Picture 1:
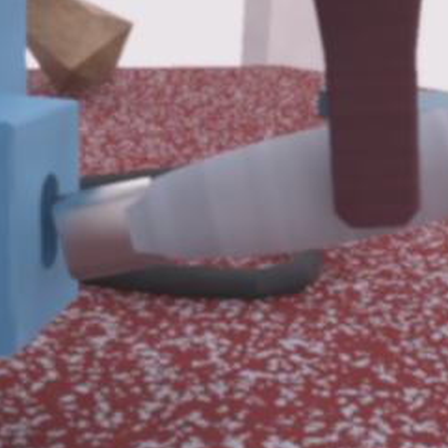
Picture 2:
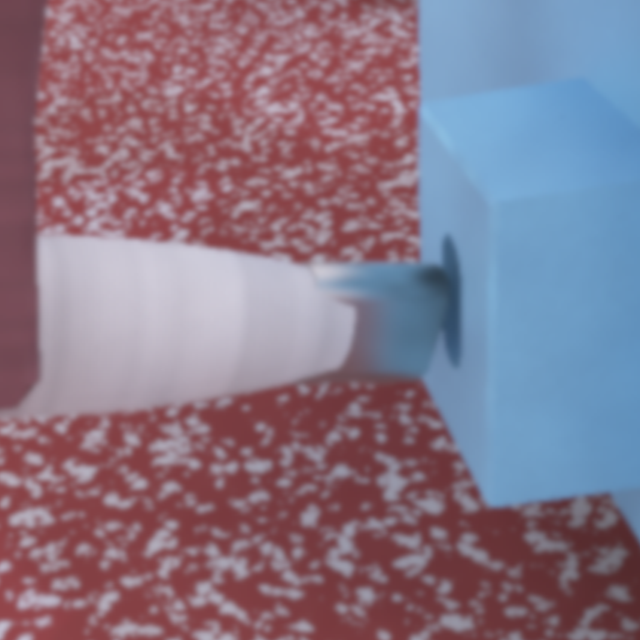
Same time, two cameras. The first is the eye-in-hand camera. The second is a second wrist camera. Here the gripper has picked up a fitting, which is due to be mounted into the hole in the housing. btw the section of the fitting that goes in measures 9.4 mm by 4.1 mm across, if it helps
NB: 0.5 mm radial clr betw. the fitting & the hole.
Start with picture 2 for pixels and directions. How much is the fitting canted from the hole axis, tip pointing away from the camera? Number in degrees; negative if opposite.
17
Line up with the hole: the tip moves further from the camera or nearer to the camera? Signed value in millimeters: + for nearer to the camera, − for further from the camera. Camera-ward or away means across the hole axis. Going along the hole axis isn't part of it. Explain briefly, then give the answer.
Picture 2: tip at x=427, y=322, hole at x=451, y=302
Picture 1: tip at x=63, y=239, hole at x=49, y=221
Let g be the gap along the axis, d the offset away from picture 2's camera, and s the offset downward in picture 2
s ≈ 1.2 mm
In picture 2 it looks 1.8 mm out along the axis: 0.97 g + 0.23 d = 1.8
In picture 1 it looks 1.7 mm across the axis (down is positive): 0.72 d + 0.7 s = 1.7
Solving: g = 1.6 mm, d = 1.2 mm
Answer: 1.2
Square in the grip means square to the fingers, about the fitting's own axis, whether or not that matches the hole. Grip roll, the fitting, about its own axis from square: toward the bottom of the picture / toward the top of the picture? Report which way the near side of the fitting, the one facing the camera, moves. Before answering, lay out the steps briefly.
Across its tip, its midline runs from x=411, y=374 to x=442, y=268
Square in the fingers, that would run from x=416, y=379 to x=438, y=264
So it's rolled about 9° toward the bottom of the picture
Answer: Down
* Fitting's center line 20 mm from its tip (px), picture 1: x=251, y=202
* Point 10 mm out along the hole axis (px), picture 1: x=144, y=230
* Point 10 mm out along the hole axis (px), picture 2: x=309, y=323
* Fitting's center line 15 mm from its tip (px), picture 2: x=231, y=325
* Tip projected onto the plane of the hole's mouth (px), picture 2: x=449, y=319
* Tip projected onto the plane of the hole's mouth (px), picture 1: x=48, y=237
